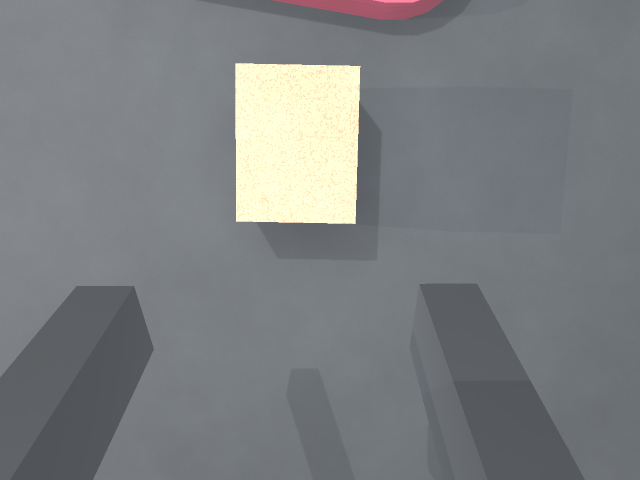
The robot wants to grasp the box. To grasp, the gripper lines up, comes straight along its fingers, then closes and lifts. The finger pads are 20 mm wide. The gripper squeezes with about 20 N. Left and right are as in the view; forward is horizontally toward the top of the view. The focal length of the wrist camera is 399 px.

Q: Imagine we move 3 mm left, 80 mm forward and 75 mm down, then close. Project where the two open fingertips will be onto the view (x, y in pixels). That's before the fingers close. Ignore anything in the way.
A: (210, 67) and (369, 66)

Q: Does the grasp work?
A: No
